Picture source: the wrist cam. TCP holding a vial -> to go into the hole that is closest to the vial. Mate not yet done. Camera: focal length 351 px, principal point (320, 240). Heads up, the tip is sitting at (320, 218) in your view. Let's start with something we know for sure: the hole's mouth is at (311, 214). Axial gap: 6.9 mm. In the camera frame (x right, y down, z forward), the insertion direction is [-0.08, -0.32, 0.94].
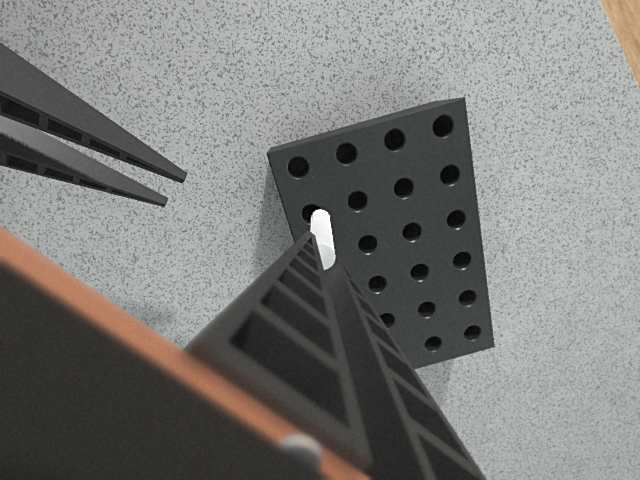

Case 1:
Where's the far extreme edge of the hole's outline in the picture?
(314, 223)
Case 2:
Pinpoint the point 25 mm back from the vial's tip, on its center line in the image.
(320, 229)
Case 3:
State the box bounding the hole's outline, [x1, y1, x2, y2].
[301, 205, 321, 224]
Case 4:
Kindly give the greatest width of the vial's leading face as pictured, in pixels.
17 px
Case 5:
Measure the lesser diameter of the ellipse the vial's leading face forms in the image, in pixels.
16 px
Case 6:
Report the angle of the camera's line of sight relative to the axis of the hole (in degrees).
15 degrees
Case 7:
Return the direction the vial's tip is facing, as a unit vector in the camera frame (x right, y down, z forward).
[-0.01, -0.30, 0.95]
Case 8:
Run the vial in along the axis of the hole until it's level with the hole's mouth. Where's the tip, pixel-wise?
(319, 215)
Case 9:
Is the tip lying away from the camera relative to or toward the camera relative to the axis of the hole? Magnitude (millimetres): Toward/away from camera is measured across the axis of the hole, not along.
away, 2.0 mm
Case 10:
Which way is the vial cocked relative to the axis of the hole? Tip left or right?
right
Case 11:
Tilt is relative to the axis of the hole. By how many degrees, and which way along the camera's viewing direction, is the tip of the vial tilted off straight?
2° away from the camera
